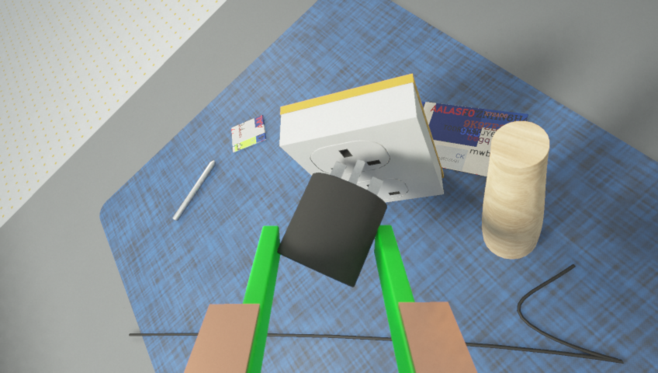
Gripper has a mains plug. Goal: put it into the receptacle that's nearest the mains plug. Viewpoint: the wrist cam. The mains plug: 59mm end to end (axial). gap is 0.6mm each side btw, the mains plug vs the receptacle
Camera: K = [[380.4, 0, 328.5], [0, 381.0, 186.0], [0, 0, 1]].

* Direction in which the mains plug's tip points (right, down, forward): [0.41, -0.89, 0.20]
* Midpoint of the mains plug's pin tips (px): [360, 166]

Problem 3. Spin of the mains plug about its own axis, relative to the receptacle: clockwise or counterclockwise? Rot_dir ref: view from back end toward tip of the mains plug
Clockwise

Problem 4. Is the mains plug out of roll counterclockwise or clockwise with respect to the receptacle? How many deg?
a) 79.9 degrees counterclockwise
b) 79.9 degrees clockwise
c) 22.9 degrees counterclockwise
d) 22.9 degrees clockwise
d
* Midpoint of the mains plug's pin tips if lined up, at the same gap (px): [350, 173]
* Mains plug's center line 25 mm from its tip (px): [341, 208]

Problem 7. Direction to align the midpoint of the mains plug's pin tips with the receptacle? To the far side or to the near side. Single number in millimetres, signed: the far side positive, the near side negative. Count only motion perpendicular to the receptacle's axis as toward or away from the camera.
8.6

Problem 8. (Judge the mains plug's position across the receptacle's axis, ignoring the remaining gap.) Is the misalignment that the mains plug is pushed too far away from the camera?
No

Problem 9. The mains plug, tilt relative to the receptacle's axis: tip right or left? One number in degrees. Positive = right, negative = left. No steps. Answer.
24.9

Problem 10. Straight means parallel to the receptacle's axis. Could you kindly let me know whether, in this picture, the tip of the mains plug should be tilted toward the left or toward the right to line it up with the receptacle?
The tip should be tilted toward the left.
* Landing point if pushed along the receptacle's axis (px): [360, 151]
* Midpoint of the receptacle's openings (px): [350, 159]
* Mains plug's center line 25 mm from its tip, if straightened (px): [362, 210]

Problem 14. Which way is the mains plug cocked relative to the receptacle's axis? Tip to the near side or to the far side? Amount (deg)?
8.2 degrees to the near side

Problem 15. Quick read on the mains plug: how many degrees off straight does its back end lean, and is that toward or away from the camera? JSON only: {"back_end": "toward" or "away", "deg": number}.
{"back_end": "away", "deg": 8.2}
